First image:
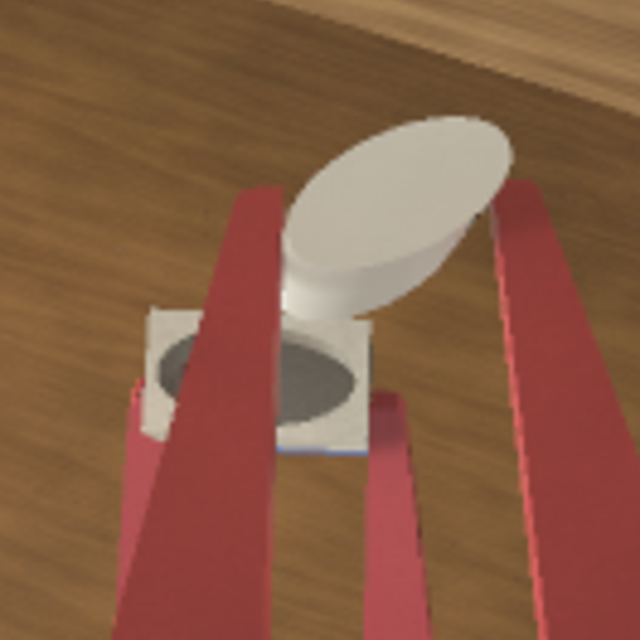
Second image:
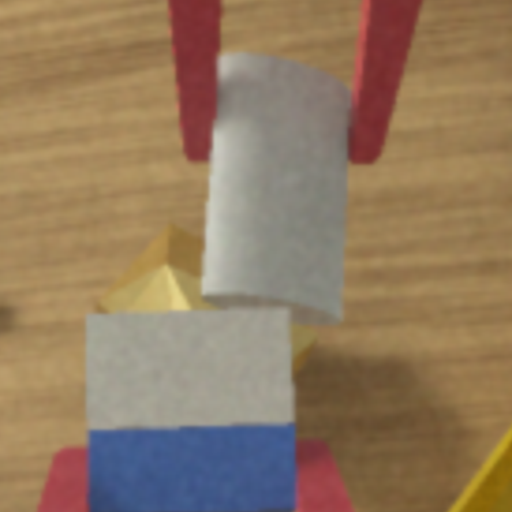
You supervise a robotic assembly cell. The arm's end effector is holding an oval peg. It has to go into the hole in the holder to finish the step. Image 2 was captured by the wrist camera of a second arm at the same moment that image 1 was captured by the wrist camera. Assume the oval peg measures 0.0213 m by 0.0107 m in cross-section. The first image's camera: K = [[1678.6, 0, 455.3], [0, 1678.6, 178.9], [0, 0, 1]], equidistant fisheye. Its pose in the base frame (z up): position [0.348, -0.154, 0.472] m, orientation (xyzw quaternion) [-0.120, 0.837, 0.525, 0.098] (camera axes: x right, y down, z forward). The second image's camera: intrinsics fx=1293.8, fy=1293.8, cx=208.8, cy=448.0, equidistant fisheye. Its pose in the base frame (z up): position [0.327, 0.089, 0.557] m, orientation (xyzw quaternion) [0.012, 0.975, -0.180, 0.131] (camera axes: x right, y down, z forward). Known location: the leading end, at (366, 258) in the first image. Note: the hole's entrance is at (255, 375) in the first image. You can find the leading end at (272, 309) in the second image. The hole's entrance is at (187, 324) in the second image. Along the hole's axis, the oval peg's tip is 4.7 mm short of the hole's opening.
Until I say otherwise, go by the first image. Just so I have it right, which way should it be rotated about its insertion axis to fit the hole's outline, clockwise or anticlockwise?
Clockwise
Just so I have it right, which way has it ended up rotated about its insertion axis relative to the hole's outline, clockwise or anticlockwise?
Anticlockwise
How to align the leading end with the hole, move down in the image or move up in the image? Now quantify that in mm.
Down, 12.1 mm
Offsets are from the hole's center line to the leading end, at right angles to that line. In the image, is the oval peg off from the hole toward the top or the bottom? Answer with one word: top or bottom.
top
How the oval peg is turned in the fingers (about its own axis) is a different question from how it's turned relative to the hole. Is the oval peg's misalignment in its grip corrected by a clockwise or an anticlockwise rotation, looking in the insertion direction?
Clockwise
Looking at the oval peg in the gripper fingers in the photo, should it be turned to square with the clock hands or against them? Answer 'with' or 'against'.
with
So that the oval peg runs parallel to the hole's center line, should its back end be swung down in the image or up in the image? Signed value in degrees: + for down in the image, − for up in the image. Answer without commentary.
0
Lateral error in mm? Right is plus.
11.9 mm
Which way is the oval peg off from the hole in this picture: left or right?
right
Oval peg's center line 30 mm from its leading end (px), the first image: (395, 201)
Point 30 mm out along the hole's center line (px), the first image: (227, 340)
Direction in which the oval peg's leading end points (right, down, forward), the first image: [-0.14, 0.21, 0.97]
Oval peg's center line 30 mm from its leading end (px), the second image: (284, 104)
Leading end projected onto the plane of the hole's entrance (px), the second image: (274, 344)
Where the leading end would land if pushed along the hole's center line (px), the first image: (367, 266)
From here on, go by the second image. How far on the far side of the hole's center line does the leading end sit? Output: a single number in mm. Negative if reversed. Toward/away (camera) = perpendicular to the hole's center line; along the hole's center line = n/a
13.0
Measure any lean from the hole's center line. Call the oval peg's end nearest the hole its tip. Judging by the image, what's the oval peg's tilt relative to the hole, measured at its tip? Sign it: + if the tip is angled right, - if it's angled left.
-6°
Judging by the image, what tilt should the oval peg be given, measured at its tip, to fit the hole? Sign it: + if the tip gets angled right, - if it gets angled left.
6°
